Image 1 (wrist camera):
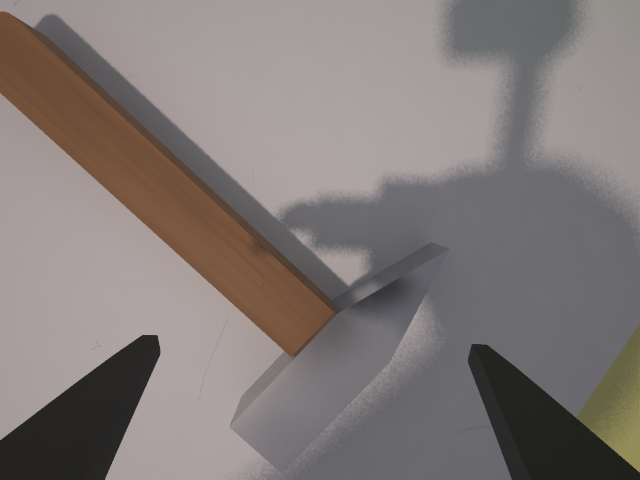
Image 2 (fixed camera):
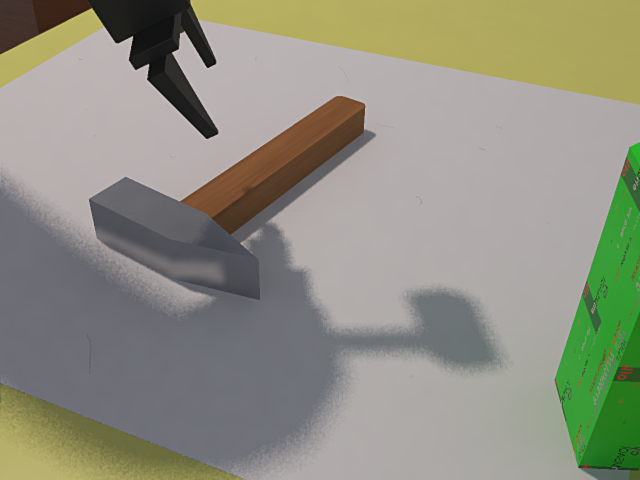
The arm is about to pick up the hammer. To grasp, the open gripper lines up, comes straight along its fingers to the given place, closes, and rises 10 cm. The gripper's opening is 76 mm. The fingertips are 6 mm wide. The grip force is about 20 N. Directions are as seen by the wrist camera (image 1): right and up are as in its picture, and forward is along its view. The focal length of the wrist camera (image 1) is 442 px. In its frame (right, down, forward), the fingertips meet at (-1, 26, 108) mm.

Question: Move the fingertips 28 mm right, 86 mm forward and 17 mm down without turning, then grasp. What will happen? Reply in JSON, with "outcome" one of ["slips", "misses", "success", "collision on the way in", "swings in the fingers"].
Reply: {"outcome": "collision on the way in"}

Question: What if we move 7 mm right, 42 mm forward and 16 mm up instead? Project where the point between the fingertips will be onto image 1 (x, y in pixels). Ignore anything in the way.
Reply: (336, 269)

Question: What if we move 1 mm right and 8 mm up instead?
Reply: (318, 316)
